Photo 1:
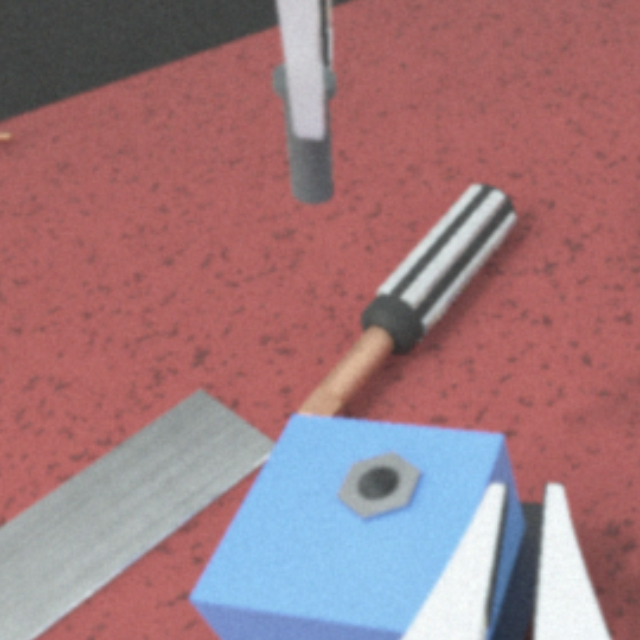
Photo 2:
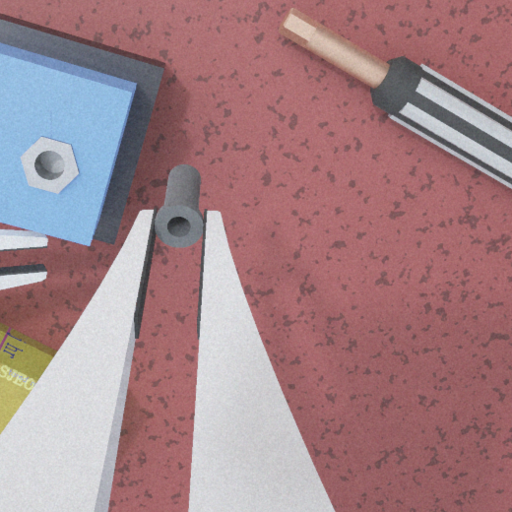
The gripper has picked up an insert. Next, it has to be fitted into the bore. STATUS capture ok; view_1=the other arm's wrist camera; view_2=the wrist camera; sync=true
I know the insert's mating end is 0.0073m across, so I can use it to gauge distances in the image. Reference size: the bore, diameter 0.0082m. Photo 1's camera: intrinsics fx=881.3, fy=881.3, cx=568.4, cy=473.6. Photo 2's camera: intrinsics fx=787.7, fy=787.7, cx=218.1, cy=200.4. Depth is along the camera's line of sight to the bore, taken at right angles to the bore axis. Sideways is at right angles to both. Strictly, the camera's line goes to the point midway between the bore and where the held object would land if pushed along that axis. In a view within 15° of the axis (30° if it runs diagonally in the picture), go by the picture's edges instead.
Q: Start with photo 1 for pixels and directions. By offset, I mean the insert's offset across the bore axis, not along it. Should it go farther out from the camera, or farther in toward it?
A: Farther in toward the camera, 35.6 mm.
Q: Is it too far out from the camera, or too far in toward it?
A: Too far out from the camera, 35.6 mm.
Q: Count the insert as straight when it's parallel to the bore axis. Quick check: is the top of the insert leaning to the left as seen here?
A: No.
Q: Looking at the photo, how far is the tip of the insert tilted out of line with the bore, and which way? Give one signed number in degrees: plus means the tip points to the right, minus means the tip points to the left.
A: -13°
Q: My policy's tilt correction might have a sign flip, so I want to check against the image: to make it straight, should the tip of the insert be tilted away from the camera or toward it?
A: The tip should be tilted toward the camera.
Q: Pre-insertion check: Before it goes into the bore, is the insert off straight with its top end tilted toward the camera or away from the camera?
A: Its top end is tilted 9° toward the camera.
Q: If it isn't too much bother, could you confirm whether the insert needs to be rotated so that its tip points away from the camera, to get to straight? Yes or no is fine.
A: No
